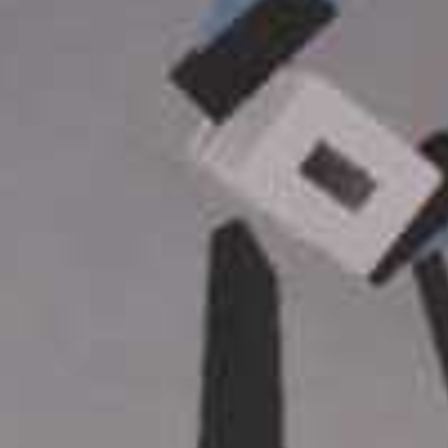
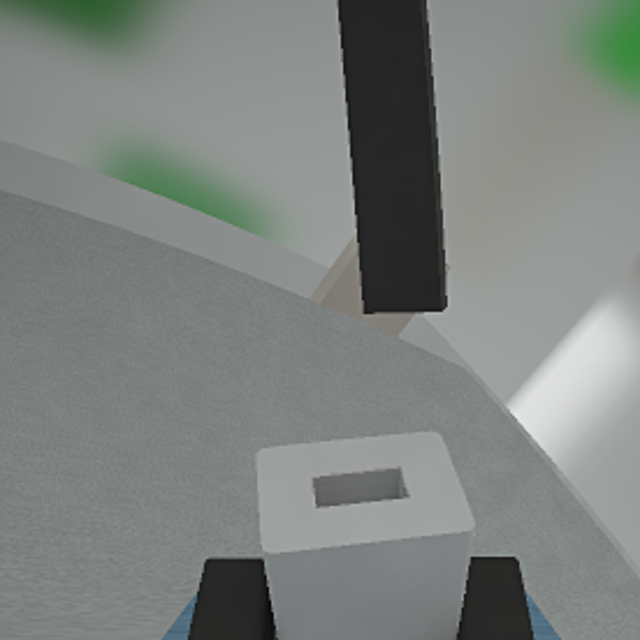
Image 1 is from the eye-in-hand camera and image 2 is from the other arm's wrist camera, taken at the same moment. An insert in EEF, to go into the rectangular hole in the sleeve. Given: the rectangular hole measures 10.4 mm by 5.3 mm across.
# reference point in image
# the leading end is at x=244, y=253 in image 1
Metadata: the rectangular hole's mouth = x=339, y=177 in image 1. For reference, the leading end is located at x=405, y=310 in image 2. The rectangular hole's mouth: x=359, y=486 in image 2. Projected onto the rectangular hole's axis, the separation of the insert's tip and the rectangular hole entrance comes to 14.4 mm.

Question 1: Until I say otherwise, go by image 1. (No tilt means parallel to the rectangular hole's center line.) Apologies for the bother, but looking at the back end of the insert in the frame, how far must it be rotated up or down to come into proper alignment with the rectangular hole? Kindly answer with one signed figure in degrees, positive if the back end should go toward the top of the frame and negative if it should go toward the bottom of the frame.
+16°

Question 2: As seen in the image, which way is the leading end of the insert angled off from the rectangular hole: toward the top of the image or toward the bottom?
top

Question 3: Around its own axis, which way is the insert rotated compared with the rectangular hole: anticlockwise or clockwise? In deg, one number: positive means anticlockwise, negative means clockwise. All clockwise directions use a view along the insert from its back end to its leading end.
-23

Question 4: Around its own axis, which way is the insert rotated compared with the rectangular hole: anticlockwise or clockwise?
clockwise

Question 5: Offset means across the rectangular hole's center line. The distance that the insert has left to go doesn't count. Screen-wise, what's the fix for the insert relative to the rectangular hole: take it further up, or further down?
Take it further up on the screen.

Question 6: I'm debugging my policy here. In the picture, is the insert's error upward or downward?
Downward

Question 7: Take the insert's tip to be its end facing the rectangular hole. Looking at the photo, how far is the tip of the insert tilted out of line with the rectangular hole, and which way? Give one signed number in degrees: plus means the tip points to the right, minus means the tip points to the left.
10°
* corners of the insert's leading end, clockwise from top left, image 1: x=210, y=230, x=242, y=215, x=279, y=276, x=247, y=290
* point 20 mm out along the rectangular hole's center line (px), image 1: x=381, y=201
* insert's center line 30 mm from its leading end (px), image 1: x=243, y=388
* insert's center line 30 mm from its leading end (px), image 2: x=388, y=66
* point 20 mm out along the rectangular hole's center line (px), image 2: x=356, y=330
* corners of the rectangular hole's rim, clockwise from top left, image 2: x=311, y=476, x=399, y=466, x=408, y=496, x=316, y=506
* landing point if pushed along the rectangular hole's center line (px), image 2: x=402, y=407
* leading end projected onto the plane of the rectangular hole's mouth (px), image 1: x=225, y=232
